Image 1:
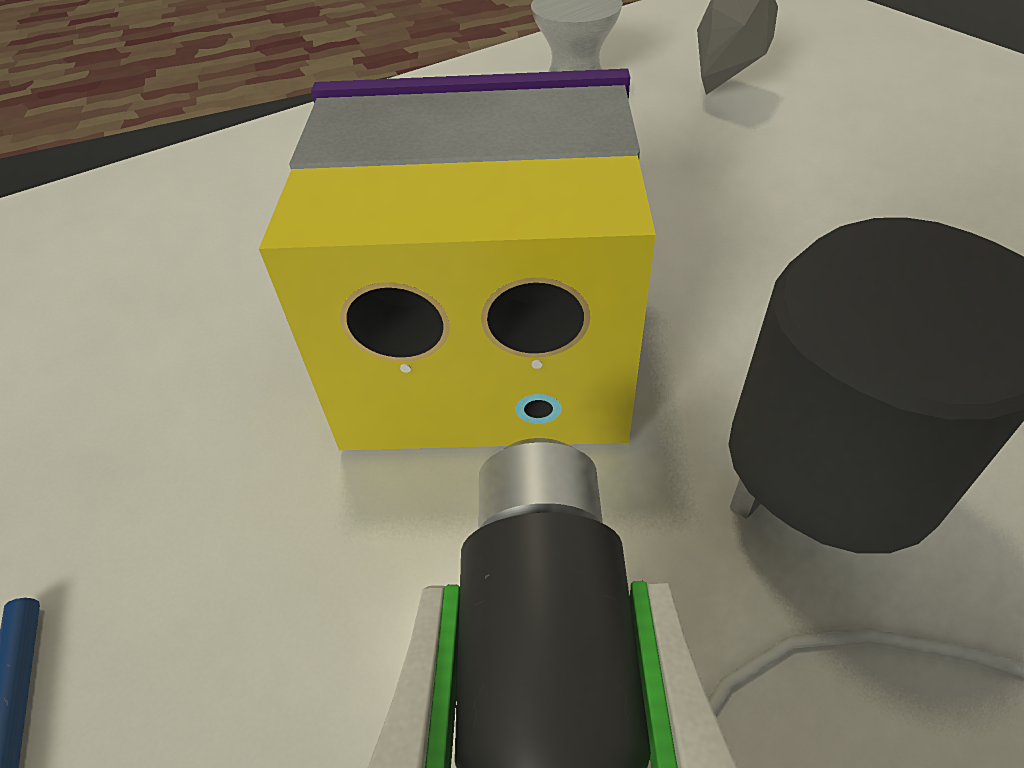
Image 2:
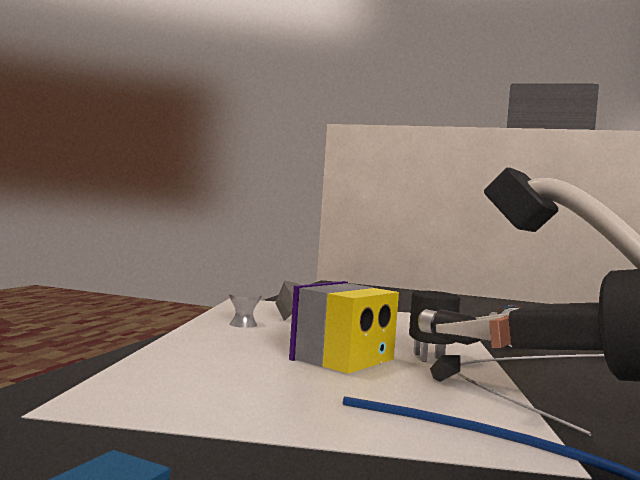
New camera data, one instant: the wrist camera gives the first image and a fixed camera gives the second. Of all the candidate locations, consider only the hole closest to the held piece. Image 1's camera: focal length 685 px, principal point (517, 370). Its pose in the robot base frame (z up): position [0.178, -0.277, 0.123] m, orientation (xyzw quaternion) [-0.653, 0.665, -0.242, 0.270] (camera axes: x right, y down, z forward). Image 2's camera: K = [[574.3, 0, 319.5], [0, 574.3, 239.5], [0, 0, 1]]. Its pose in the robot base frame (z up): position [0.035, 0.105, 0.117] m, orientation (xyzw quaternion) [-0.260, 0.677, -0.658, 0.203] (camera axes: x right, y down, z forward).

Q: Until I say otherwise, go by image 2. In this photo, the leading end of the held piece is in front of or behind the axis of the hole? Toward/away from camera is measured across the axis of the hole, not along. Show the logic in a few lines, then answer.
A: Image 2: tip at (421, 319), hole at (384, 316)
Image 1: tip at (536, 461), hole at (535, 319)
Let g be the gap along the axis, d the offset away from image 2's camera, and s the offset downward in image 2
s ≈ -2.5 mm
In image 2 it looks 27.2 mm out along the axis: 0.86 g + 0.51 d = 27.2
In image 1 it looks -0.4 mm across the axis (right is positive): 0.98 d - 0.19 s = -0.4
Solving: g = 32.2 mm, d = -0.9 mm
Final answer: In front
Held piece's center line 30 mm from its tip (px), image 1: (548, 683)
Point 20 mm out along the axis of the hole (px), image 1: (537, 407)
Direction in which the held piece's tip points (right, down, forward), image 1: [-0.03, -0.76, 0.65]
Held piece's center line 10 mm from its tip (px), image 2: (433, 322)
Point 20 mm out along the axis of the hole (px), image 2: (407, 320)
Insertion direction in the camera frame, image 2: [-0.78, -0.08, 0.62]
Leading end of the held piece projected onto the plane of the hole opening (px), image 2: (384, 312)
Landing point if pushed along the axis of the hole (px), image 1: (533, 308)
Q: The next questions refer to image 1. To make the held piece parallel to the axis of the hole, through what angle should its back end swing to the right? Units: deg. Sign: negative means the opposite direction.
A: -1
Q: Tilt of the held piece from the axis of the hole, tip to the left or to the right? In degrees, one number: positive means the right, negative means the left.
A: -1
